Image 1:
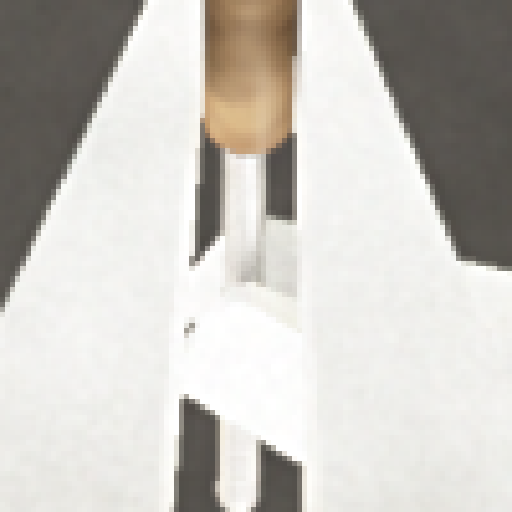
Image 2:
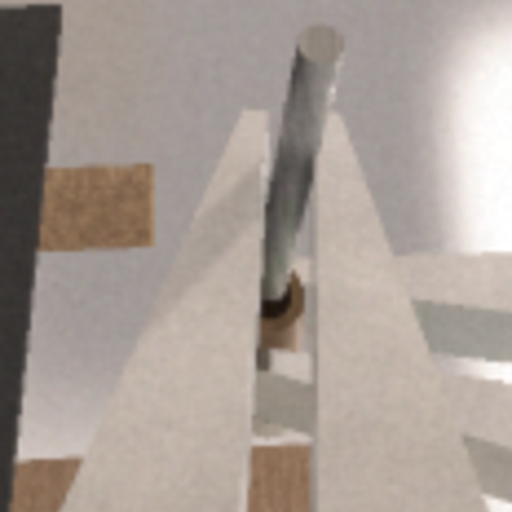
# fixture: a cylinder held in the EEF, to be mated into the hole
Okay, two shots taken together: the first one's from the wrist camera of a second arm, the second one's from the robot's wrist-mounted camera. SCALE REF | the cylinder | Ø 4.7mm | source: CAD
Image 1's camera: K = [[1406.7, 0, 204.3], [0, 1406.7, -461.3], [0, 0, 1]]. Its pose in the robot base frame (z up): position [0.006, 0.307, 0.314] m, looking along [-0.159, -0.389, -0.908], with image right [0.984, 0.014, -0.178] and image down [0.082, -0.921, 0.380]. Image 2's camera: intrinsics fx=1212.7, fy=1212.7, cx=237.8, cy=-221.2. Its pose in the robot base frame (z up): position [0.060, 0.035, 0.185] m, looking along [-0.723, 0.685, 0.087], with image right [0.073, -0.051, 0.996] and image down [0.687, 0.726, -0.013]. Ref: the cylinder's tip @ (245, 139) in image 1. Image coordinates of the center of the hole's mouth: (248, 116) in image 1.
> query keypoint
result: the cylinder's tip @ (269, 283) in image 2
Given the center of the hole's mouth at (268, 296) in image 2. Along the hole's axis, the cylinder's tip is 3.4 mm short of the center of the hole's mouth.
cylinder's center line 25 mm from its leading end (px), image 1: (242, 312)
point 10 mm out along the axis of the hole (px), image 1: (246, 182)
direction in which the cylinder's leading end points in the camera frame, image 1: [0.01, -0.93, -0.36]
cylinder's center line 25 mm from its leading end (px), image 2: (289, 189)
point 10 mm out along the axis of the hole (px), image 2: (269, 261)
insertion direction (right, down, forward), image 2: [0.01, 0.72, 0.69]
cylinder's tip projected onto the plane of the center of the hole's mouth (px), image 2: (268, 294)
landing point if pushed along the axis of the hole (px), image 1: (246, 116)

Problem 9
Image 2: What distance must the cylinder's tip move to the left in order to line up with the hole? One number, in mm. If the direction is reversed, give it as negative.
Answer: 0

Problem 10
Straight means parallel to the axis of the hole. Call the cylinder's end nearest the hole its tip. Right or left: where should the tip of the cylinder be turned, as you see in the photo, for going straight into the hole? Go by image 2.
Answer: right

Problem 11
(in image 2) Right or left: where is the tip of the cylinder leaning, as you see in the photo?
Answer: left

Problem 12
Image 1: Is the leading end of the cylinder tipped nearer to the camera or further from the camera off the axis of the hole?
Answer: further

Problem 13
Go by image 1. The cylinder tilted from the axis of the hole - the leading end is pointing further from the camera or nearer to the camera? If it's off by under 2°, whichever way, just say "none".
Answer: further
